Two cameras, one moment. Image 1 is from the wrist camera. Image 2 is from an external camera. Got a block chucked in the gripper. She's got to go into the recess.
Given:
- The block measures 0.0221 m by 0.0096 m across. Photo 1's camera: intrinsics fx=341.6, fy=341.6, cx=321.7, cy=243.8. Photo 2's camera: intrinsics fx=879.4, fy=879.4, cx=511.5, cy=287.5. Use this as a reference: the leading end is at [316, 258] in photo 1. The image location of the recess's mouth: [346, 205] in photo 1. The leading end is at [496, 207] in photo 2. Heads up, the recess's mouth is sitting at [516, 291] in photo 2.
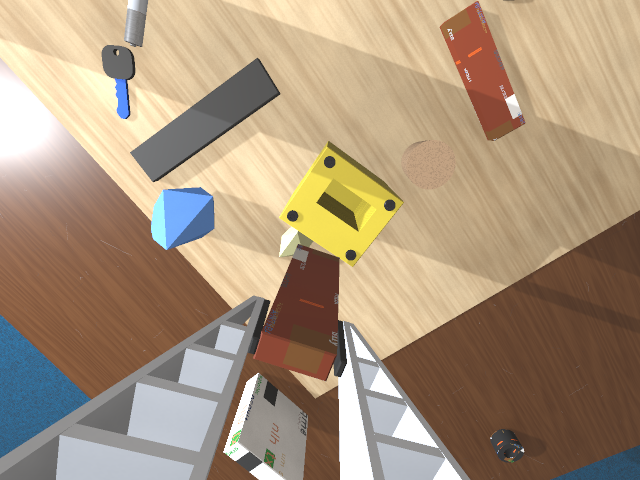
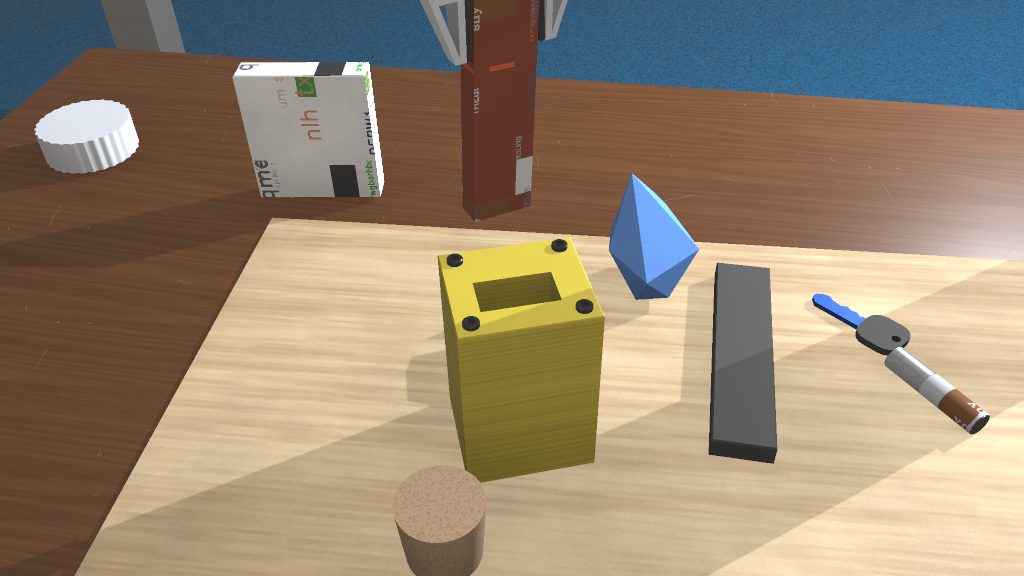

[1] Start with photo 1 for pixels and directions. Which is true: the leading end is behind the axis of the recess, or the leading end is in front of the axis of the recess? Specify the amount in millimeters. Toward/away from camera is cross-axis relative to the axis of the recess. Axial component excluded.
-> Behind, 23.9 mm
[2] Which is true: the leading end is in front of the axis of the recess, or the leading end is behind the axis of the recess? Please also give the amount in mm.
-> Behind, 23.9 mm
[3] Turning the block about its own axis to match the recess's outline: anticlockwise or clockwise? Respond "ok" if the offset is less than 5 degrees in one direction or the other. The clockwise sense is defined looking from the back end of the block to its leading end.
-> Clockwise
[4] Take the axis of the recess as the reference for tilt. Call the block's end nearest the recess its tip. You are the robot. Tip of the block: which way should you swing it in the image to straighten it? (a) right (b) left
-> b
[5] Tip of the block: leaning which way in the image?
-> Right
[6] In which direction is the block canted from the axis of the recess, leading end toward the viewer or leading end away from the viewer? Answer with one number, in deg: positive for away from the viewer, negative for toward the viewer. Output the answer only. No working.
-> 1.2
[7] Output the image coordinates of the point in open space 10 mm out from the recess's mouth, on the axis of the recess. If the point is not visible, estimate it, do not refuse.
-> [347, 210]
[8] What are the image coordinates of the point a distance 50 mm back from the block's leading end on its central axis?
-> [305, 305]
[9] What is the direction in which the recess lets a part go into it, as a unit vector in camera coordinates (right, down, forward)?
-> [0.03, -0.32, 0.95]
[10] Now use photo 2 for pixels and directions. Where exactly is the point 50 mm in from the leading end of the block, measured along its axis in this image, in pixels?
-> [498, 78]
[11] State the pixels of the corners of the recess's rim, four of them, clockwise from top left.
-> [472, 283], [551, 271], [562, 300], [480, 312]
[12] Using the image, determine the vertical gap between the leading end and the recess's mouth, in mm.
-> 15.3 mm
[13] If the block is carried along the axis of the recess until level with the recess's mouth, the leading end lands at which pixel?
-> [497, 242]
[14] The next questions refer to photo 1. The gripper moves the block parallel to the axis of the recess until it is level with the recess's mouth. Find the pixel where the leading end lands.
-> [317, 248]
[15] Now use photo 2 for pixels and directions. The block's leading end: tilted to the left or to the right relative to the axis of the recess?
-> Left
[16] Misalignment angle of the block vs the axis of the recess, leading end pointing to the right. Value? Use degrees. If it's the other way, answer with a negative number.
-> -2.2
